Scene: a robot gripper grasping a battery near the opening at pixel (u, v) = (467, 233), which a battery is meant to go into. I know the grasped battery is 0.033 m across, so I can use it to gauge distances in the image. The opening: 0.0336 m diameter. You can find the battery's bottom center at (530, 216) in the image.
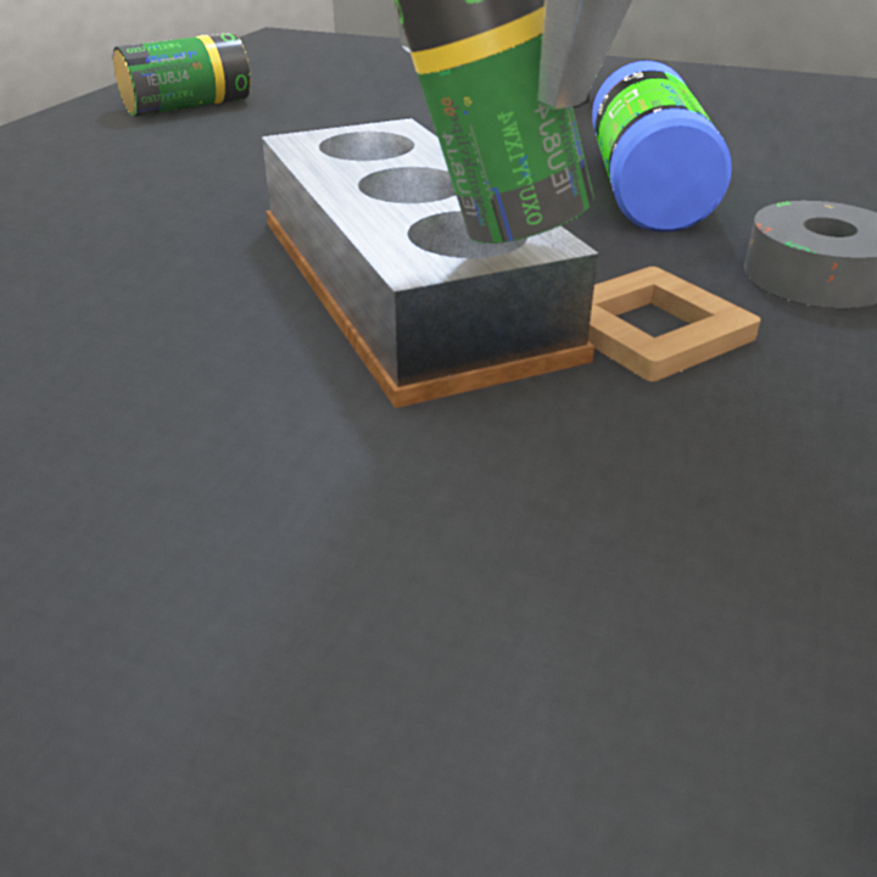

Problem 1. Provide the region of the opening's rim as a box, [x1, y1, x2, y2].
[406, 210, 528, 258]
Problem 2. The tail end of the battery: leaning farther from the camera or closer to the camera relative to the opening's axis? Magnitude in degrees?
4.2° farther
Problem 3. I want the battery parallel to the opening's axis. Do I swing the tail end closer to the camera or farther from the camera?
closer
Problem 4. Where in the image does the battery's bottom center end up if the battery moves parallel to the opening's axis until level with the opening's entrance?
(528, 255)
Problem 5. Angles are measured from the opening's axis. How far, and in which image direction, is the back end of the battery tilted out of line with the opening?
18.6° to the left
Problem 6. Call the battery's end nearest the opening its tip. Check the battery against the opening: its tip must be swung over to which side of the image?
Left
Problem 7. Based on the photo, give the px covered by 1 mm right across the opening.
3.6
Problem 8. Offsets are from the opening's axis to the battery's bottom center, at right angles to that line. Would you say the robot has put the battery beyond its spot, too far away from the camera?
No
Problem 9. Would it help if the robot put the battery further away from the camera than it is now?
Yes
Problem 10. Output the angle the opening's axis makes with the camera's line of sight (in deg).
67.4
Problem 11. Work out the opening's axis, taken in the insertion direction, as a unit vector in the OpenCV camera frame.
[0.00, 0.81, 0.59]
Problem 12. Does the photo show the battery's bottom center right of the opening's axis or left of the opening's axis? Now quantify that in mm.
16.5 mm right
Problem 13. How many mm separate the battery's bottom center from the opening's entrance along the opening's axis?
10.6 mm
